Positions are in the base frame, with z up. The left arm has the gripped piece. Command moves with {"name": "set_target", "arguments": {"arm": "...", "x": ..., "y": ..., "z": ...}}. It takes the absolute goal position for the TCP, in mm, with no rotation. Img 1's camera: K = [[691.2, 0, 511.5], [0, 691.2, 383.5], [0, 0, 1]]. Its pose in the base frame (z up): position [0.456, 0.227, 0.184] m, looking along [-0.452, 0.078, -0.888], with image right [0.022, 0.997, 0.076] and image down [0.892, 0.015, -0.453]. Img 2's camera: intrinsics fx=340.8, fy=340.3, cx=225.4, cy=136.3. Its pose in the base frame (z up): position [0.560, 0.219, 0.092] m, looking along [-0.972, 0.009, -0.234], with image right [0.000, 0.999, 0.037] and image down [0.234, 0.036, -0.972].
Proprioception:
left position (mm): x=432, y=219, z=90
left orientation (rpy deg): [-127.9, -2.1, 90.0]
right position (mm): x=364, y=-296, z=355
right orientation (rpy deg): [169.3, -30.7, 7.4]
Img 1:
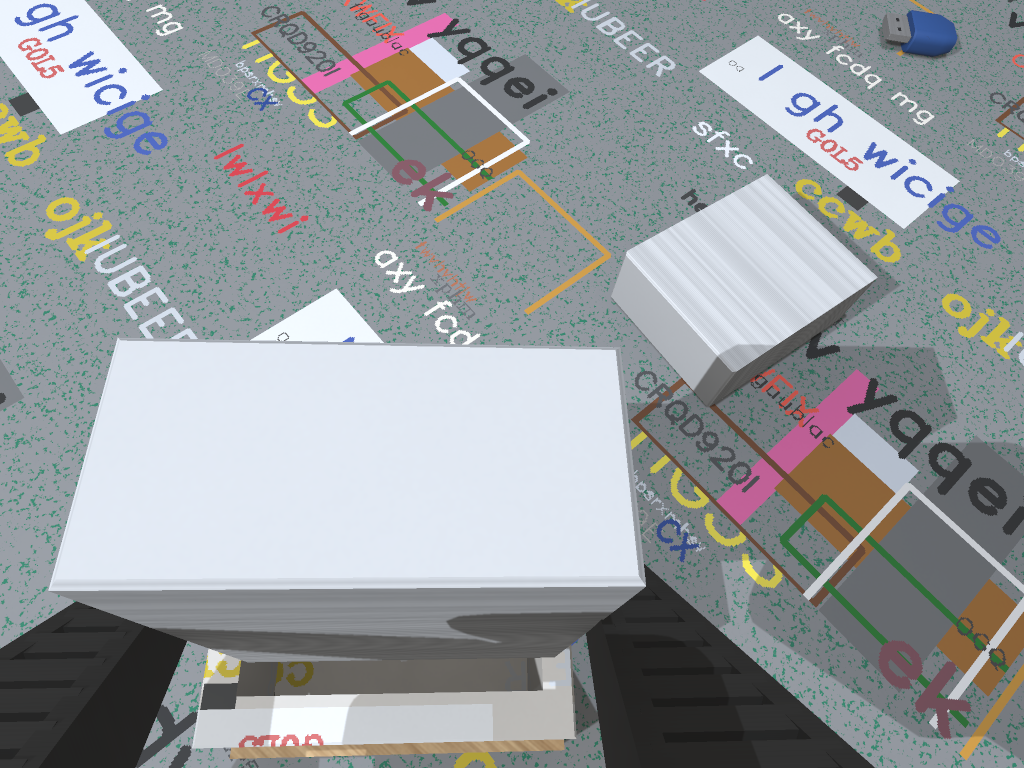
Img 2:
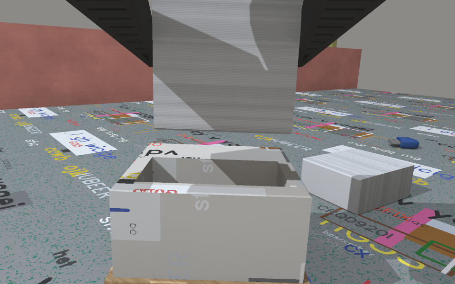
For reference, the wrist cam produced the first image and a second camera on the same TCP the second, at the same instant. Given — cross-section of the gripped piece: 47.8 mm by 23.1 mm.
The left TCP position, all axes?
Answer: x=432, y=219, z=90
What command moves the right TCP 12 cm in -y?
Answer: {"name": "set_target", "arguments": {"arm": "right", "x": 364, "y": -416, "z": 355}}
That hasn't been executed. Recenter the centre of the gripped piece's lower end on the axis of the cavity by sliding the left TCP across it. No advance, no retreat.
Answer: {"name": "set_target", "arguments": {"arm": "left", "x": 433, "y": 216, "z": 90}}
